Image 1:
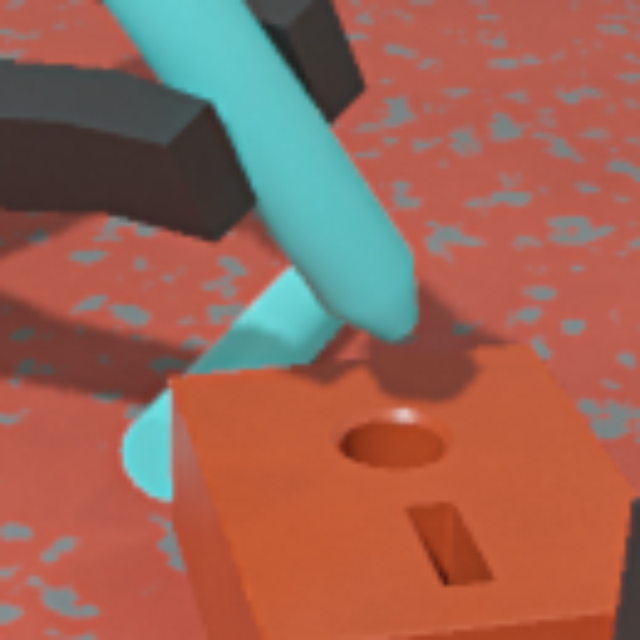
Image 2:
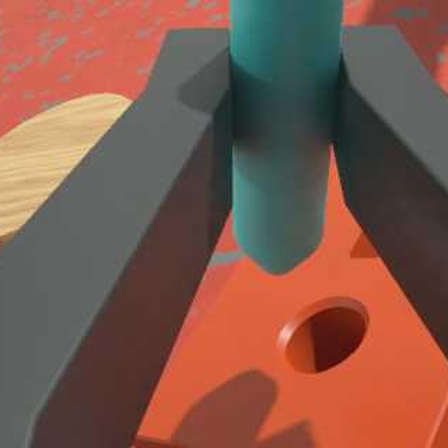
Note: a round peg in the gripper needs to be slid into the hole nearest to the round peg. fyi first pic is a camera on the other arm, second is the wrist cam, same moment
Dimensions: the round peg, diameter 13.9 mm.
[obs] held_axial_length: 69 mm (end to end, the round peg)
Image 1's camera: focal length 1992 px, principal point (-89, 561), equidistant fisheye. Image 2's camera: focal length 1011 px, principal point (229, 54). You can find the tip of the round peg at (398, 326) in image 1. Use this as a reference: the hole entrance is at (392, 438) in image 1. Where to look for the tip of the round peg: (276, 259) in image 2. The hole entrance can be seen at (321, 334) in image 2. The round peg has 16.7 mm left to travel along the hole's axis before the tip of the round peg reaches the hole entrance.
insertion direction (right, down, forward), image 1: [0.09, 0.84, 0.53]
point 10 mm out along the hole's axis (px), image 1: (395, 372)
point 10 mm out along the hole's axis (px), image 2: (295, 290)
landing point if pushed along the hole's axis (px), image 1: (394, 438)
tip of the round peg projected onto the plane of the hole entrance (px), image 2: (321, 333)
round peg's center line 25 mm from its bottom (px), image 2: (280, 156)
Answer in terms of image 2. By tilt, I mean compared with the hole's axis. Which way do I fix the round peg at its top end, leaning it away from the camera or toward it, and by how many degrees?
Away from the camera, 26°
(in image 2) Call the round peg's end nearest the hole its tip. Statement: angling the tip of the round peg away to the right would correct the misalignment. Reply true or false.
true
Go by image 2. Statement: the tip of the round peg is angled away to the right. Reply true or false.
false
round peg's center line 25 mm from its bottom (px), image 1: (298, 180)
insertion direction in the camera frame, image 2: [0.45, 0.81, 0.38]
